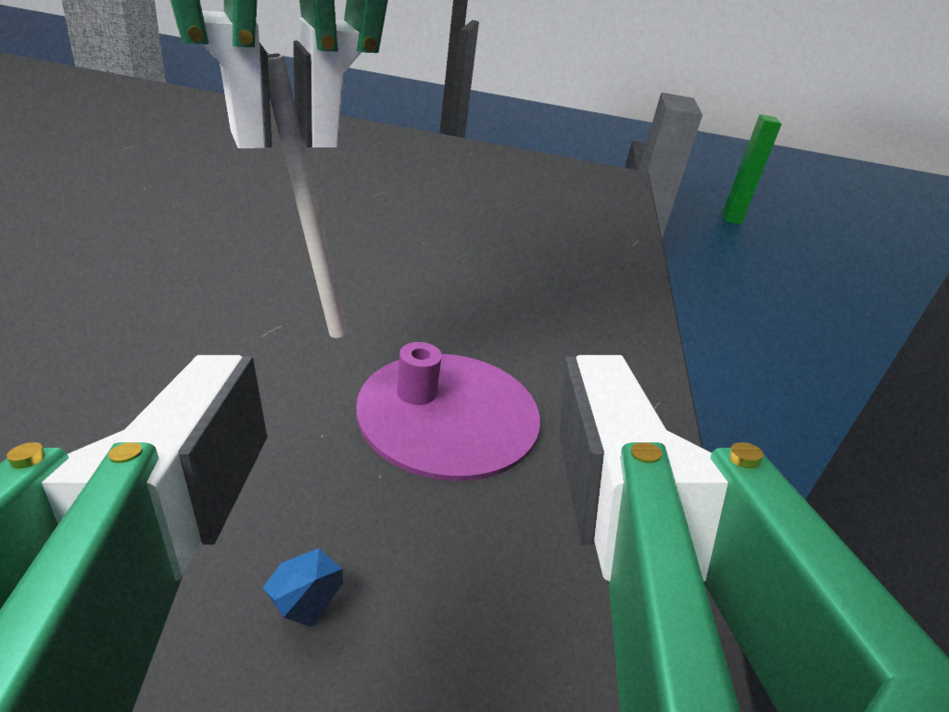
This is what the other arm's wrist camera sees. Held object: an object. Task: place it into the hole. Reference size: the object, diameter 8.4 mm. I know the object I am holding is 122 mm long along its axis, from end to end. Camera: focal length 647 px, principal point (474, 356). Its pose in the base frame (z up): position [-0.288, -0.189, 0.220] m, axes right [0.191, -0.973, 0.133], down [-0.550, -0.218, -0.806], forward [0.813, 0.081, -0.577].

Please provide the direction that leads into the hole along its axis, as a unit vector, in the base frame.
[0.00, 0.00, -1.00]

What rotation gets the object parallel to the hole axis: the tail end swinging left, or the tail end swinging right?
Right

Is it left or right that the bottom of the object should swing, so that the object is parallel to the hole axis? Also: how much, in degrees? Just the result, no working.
Left, 11°

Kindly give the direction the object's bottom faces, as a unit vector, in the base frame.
[0.09, -0.18, -0.98]

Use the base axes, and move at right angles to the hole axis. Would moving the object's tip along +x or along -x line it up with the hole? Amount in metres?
+x, 0.019 m

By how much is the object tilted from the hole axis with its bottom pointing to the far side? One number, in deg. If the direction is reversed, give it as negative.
+2

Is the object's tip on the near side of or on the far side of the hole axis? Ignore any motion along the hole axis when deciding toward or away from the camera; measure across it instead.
Near side

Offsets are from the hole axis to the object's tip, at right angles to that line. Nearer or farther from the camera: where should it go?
farther

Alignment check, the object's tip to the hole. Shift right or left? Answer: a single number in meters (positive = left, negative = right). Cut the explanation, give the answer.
-0.040

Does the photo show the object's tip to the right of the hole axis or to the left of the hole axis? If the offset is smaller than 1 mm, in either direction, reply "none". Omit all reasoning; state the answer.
Left

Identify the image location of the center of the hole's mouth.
(420, 354)

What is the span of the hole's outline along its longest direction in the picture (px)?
19 px

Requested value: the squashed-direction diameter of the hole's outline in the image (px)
11 px

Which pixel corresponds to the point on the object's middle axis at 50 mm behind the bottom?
(315, 238)

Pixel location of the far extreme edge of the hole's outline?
(420, 348)

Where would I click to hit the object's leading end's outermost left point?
(329, 333)

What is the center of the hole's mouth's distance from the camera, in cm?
32.8 cm

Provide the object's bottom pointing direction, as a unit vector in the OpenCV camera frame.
[0.06, 0.78, 0.62]

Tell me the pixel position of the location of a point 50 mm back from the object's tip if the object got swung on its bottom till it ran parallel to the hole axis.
(339, 235)

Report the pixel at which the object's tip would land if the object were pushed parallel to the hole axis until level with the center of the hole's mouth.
(338, 358)

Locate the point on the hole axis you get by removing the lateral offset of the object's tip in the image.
(423, 328)
